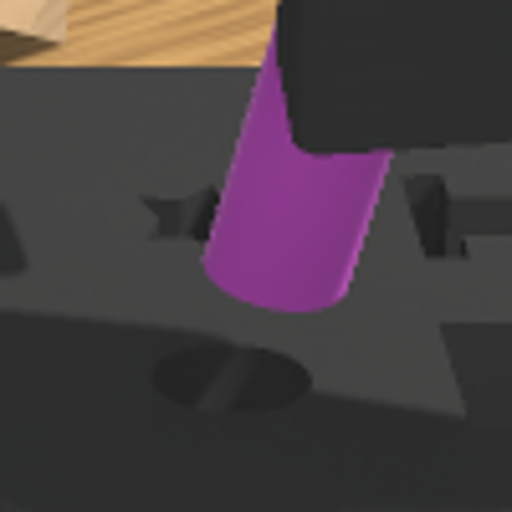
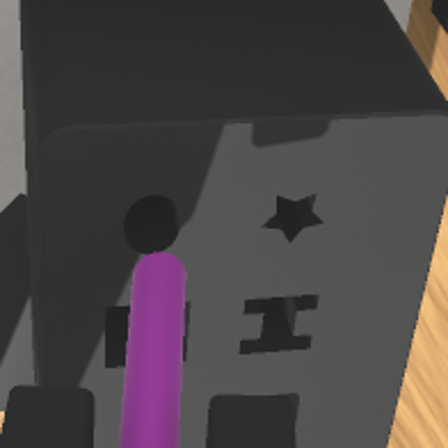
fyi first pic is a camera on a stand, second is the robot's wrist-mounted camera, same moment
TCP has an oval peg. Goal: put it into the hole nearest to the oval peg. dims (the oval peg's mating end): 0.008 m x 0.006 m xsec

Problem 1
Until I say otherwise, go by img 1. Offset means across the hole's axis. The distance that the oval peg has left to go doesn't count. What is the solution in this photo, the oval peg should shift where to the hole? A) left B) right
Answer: A
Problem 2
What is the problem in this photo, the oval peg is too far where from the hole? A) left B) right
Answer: B
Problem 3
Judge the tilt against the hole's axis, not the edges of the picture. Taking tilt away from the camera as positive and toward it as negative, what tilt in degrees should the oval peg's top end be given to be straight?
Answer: +9°
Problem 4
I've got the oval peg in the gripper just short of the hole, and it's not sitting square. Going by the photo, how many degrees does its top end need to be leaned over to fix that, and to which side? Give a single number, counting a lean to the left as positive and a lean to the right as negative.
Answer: 11°
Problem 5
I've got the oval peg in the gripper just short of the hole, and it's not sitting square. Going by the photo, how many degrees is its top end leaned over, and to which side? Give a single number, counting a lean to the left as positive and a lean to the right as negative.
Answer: -11°
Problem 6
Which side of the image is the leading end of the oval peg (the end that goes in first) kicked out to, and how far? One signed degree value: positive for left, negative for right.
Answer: 11°
